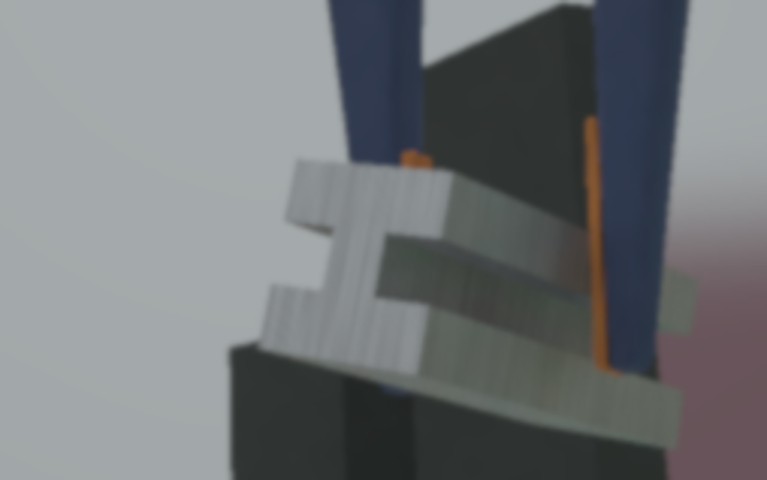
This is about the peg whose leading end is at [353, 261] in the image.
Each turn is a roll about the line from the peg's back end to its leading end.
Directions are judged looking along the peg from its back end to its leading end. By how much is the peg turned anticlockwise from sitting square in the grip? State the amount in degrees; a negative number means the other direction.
12
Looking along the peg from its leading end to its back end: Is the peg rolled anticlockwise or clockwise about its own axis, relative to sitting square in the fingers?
clockwise
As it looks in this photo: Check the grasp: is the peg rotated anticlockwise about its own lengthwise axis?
no
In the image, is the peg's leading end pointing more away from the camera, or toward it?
toward
